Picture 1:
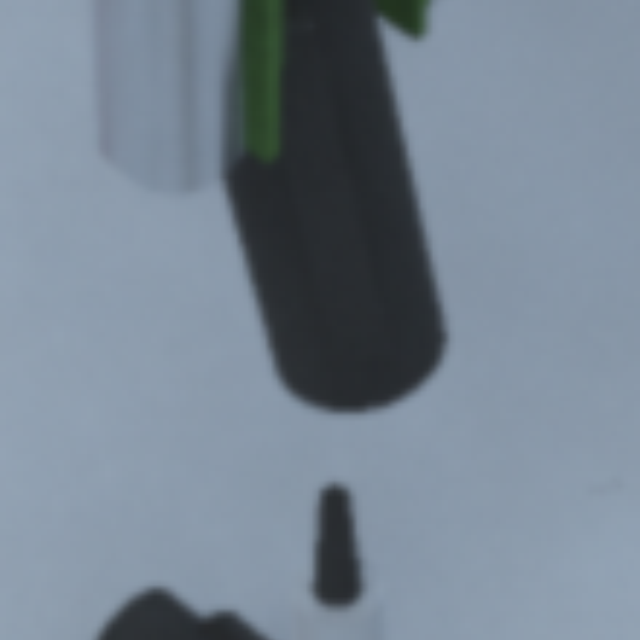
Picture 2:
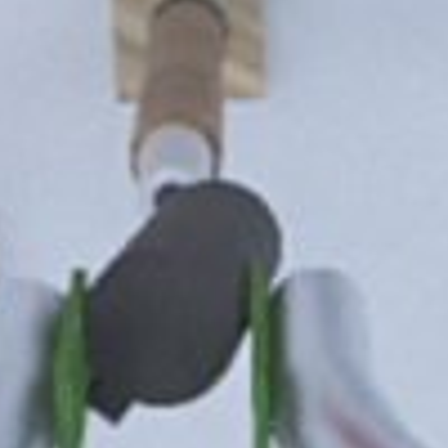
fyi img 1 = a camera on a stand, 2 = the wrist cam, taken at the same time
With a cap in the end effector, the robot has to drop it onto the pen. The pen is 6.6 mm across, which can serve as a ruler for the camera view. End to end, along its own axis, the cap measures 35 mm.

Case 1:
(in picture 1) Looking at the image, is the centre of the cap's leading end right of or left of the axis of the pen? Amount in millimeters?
1.8 mm right

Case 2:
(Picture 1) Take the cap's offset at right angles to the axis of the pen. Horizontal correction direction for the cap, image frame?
left

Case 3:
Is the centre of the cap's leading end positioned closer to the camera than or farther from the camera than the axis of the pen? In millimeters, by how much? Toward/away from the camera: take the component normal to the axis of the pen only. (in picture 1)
3.7 mm farther

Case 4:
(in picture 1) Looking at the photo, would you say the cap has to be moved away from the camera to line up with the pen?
No

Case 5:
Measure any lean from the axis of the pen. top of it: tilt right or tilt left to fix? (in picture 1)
right

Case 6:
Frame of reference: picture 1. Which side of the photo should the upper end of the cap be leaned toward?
The right.

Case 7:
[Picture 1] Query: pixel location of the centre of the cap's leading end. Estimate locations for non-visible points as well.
(360, 348)

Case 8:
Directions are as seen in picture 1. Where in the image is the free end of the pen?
(334, 496)

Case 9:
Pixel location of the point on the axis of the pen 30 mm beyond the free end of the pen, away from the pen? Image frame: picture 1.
(324, 167)

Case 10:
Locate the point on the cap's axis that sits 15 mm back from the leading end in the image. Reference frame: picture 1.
(318, 181)

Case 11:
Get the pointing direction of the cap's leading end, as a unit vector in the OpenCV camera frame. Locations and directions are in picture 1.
[0.19, 0.67, 0.72]

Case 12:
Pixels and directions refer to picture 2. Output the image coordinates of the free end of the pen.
(169, 229)

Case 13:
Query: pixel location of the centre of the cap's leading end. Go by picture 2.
(215, 245)

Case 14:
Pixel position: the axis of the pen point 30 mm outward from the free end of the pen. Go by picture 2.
(159, 337)

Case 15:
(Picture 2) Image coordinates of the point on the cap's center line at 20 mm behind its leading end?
(186, 289)

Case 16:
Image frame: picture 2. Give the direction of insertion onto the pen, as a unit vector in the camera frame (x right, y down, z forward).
[-0.02, -0.26, 0.97]

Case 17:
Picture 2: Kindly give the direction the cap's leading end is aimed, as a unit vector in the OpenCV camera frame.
[0.08, -0.15, 0.99]

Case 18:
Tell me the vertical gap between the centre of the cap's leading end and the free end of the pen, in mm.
9.9

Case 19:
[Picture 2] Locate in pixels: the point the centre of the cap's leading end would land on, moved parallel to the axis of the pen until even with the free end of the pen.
(216, 214)

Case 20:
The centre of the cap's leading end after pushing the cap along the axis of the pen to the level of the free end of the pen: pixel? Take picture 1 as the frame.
(362, 449)

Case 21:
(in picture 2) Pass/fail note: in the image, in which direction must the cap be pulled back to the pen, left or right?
Left
